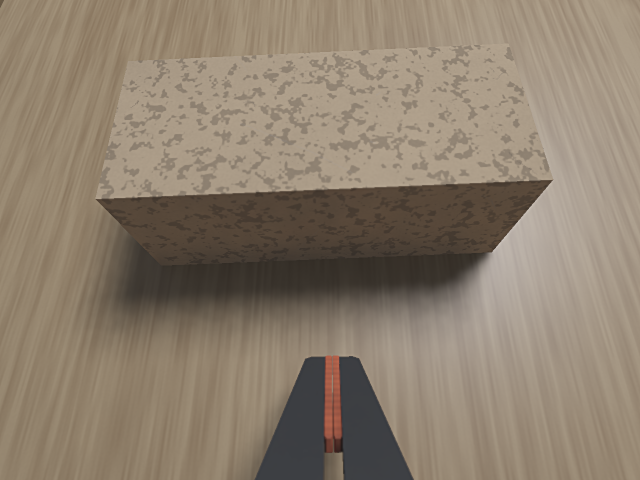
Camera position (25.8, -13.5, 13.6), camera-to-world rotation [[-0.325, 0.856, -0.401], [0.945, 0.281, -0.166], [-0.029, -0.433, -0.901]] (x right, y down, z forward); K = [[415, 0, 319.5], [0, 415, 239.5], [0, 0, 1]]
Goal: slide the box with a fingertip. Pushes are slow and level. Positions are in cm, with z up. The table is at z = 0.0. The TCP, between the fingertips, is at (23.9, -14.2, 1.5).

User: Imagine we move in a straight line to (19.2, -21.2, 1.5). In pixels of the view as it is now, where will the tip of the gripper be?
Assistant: (188, 168)

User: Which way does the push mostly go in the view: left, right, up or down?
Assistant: up

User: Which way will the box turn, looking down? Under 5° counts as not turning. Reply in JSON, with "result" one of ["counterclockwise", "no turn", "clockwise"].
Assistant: {"result": "clockwise"}

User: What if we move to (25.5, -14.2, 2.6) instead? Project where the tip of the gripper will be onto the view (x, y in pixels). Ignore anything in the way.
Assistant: (312, 415)

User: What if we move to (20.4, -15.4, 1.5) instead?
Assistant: (332, 242)
